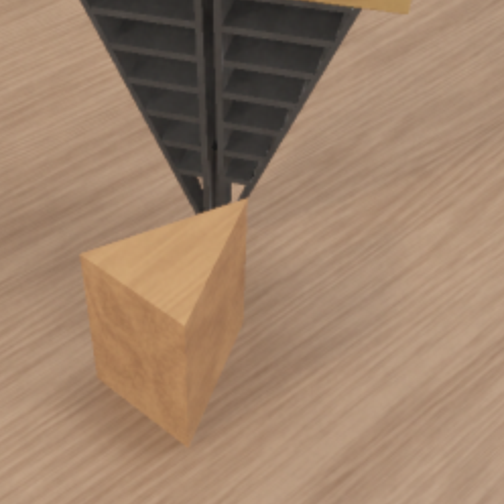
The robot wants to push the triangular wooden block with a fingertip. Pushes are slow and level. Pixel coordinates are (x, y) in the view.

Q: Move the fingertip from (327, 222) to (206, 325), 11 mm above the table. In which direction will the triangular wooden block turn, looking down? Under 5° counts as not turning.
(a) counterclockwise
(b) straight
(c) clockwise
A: b
